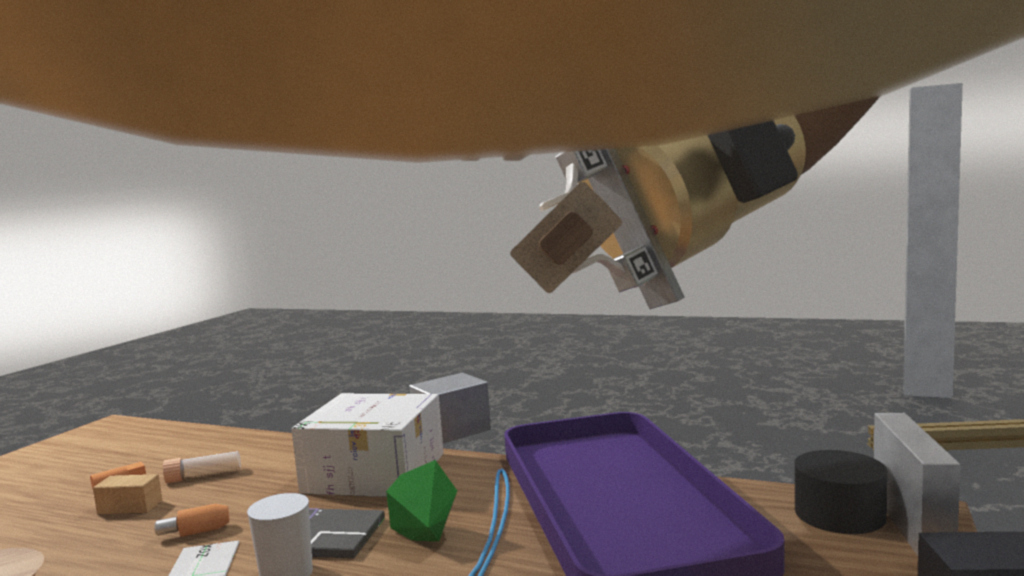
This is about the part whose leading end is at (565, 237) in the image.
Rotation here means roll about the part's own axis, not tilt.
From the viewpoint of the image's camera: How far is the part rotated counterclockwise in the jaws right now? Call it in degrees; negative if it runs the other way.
19
